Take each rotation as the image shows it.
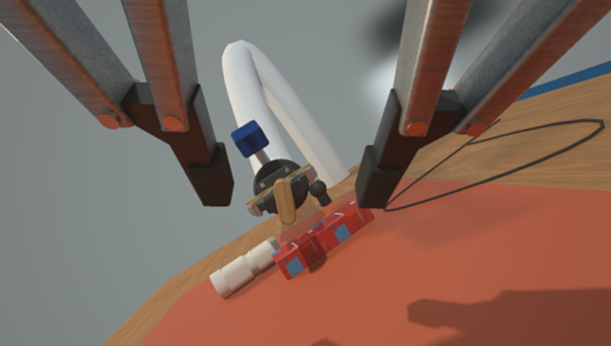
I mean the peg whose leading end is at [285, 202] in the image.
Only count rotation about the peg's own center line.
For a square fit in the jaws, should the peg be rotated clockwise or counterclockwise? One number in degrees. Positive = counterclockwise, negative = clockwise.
20.7
